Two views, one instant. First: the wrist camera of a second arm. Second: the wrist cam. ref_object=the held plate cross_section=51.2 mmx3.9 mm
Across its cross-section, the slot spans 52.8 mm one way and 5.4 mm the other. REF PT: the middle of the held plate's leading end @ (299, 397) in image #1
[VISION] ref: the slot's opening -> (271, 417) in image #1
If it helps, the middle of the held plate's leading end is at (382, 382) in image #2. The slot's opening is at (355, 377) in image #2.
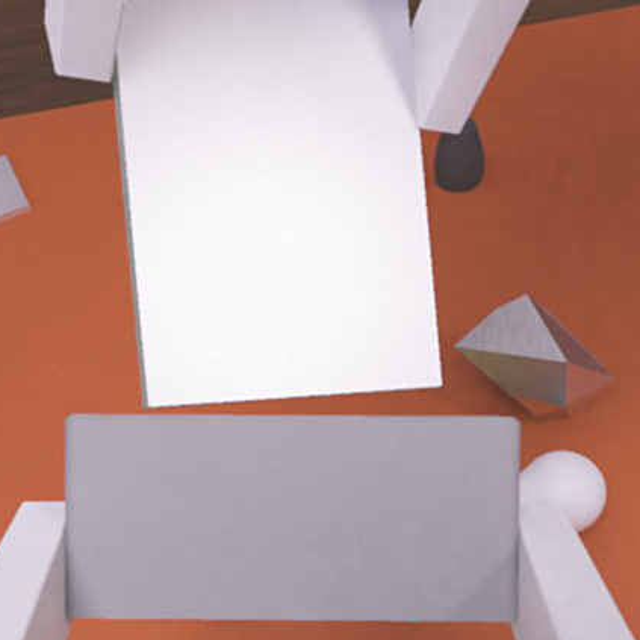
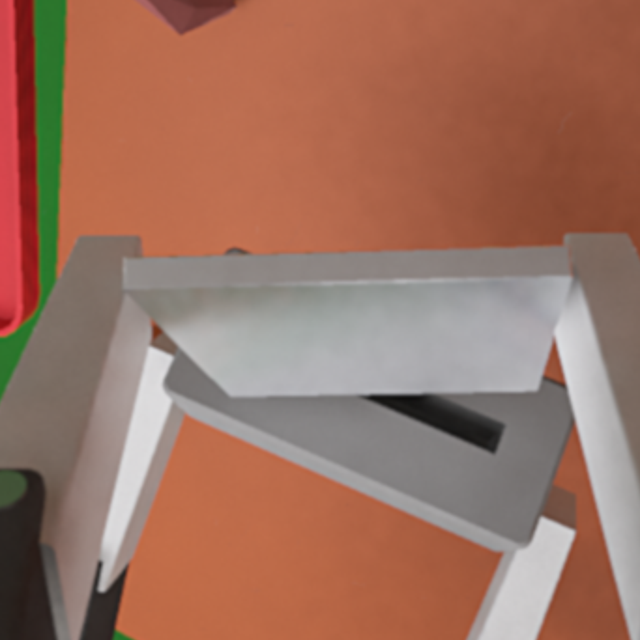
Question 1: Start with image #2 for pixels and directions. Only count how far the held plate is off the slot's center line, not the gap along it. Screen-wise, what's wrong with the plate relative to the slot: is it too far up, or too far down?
It's too far down on the screen.

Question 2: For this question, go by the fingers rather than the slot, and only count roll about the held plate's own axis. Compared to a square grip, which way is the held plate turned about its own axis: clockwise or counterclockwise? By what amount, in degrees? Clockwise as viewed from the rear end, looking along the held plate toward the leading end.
0°

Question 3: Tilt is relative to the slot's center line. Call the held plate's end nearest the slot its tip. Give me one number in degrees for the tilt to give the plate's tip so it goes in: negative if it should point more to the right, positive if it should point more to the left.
+5°

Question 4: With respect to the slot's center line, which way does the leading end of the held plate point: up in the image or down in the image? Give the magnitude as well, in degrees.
3° down

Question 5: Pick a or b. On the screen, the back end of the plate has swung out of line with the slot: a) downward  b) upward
b

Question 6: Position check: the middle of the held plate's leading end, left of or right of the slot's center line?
Right

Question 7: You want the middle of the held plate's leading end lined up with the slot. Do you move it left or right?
Left

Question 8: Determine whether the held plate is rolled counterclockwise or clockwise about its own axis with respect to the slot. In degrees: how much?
23° counterclockwise

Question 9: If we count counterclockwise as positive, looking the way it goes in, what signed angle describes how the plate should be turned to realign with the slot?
-23°
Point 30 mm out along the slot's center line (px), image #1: (272, 230)
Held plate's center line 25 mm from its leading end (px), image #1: (286, 242)
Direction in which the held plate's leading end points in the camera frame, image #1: [0.09, 1.00, 0.01]
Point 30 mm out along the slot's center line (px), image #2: (356, 346)
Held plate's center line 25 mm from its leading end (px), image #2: (371, 350)
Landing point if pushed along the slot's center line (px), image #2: (381, 385)
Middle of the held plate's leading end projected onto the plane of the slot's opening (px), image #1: (299, 417)

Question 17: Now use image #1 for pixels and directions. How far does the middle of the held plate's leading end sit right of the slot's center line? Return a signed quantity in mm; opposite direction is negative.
4.6

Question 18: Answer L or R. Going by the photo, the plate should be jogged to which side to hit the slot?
L
